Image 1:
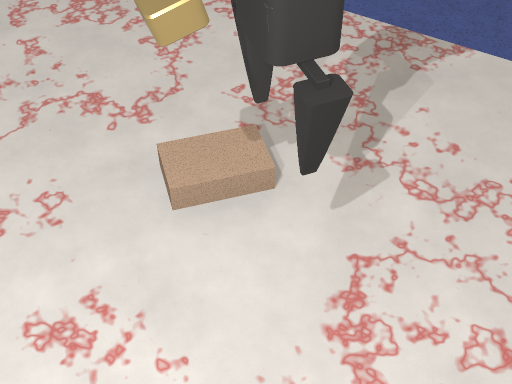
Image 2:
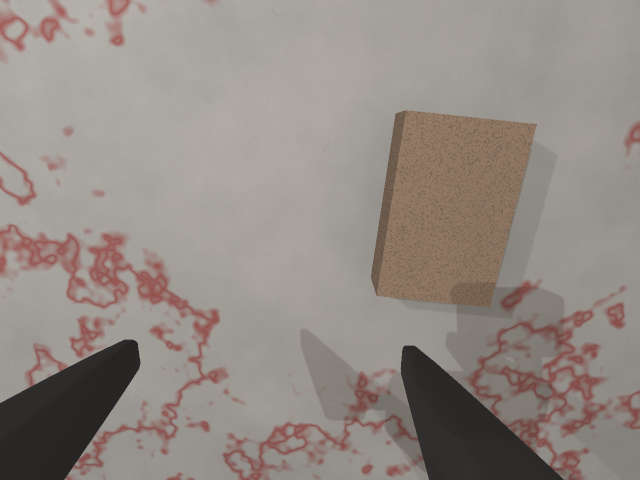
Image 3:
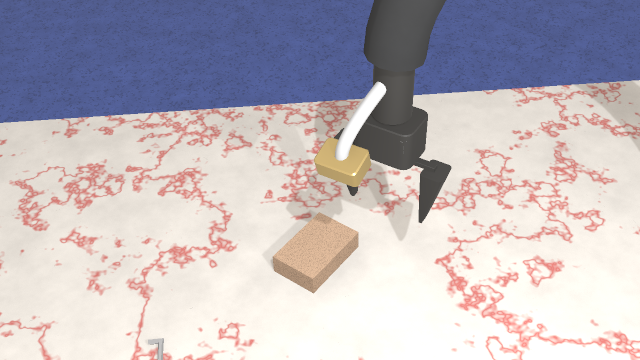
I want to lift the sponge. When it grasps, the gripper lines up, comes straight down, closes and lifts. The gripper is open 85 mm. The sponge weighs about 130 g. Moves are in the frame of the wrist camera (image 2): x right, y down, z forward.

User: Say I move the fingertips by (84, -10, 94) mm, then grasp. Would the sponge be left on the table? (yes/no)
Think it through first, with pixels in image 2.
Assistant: Open fingertips: (363, 285) and (509, 287)
Their height above the table: 11 mm
Way in: clear.
The fingers overlap it by 16 mm from their tips.
Width at the pads: 61 mm
Once gripped, the pads press on it head-on.
Weight: about 130 g
Center of mass: (442, 210), 46 mm horizontally from the middle of where it's gripped
The pads can hold that.
Answer: no

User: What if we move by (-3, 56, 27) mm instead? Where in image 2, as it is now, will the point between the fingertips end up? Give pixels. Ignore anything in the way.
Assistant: (271, 473)

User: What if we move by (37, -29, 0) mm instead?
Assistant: (383, 266)
